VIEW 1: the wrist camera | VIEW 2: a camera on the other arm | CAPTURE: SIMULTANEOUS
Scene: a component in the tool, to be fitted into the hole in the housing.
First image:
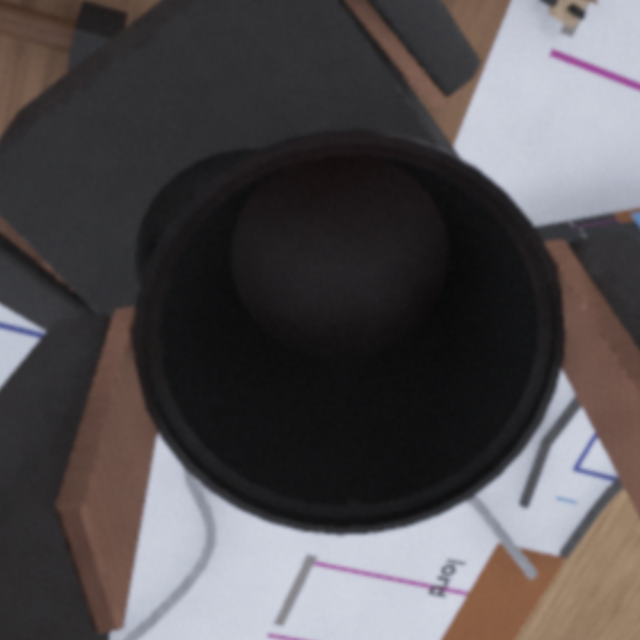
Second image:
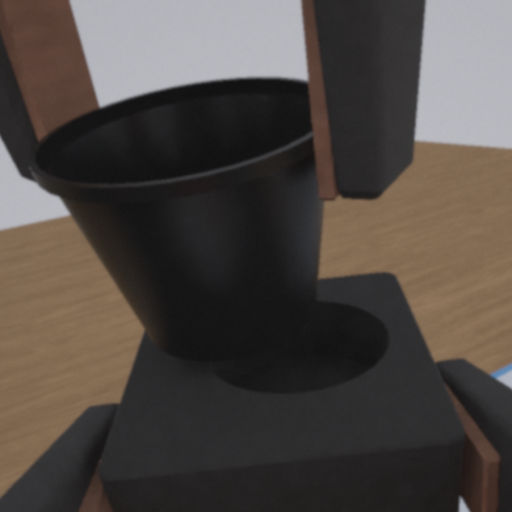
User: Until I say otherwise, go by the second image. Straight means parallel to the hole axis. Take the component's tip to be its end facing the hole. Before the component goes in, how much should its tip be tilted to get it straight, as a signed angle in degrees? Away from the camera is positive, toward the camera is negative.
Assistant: -6°
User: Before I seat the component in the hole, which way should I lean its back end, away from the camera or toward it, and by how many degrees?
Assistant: Away from the camera, by 6 degrees.
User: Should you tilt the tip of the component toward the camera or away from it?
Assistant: toward
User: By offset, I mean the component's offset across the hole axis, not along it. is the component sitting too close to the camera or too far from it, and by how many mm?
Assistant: too far from the camera, 4.3 mm
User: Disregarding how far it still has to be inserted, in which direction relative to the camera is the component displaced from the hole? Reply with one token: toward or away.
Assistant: away
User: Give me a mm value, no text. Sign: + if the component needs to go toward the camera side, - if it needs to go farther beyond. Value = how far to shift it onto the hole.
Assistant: 4.3
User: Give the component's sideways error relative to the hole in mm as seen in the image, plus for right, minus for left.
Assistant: -10.6 mm
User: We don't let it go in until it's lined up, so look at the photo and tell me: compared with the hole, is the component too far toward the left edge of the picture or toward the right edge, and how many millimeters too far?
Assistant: Toward the left edge, 10.6 mm
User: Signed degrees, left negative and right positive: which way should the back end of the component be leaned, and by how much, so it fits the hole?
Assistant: +3°
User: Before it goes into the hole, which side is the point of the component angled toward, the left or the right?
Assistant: It's angled toward the right.
